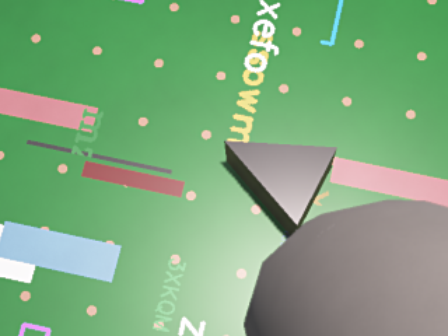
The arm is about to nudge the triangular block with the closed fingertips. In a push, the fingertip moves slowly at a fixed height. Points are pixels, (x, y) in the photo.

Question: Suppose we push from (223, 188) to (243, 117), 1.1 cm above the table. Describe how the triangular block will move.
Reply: It slides, and turns clockwise by about 30° (seen from above).
